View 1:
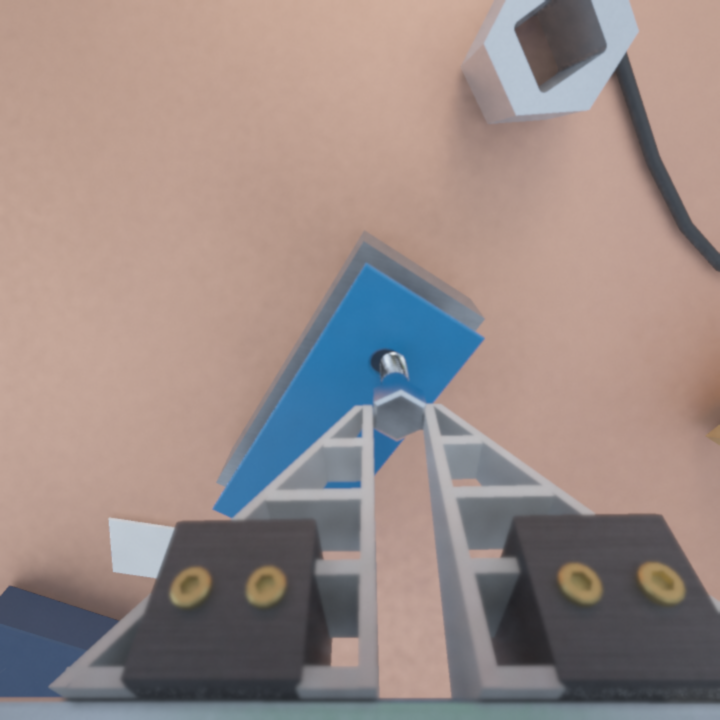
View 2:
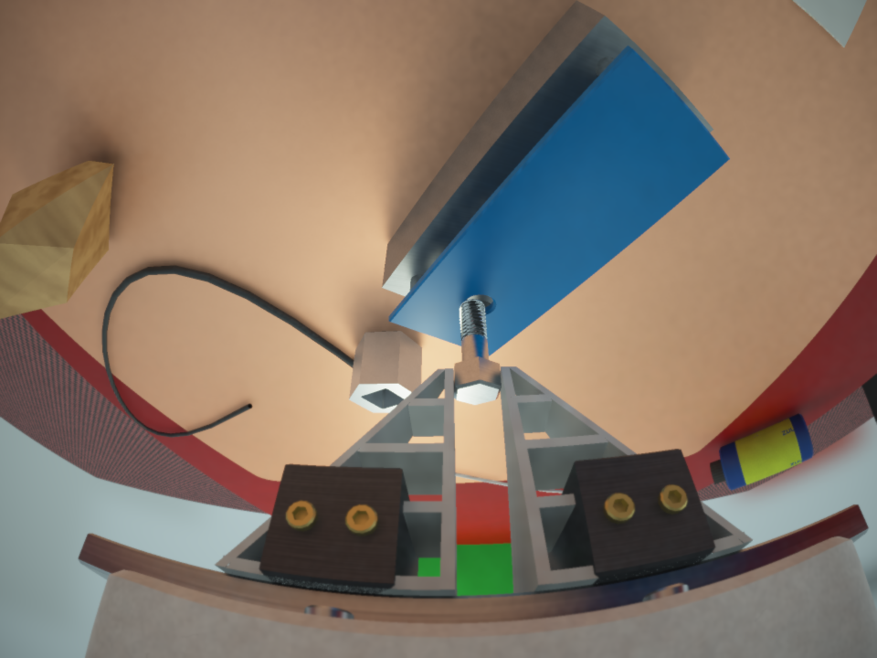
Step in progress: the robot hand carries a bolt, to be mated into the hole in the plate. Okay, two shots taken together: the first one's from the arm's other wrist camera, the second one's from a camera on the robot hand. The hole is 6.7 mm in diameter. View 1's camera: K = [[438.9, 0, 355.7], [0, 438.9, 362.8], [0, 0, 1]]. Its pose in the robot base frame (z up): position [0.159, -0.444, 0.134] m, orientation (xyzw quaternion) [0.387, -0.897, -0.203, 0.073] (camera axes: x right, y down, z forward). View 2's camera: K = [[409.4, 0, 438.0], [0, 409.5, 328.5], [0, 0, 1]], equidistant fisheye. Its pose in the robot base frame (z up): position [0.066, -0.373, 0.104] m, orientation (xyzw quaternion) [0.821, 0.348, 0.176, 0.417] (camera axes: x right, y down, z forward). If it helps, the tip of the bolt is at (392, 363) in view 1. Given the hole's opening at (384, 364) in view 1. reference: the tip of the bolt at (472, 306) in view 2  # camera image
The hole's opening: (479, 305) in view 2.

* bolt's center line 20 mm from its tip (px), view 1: (398, 409)
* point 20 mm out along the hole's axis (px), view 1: (388, 408)
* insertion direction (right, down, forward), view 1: [0.03, -0.42, 0.91]
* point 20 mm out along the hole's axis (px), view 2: (485, 380)
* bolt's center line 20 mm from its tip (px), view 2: (476, 381)
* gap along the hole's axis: 0 mm
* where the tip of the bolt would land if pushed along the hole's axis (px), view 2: (472, 306)
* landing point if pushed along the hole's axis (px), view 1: (392, 363)
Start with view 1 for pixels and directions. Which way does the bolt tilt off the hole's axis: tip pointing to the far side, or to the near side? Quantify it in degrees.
0°
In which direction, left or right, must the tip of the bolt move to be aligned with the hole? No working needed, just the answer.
left
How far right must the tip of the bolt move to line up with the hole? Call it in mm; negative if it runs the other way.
-2
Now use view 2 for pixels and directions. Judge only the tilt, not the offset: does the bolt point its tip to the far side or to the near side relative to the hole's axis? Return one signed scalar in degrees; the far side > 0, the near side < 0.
0
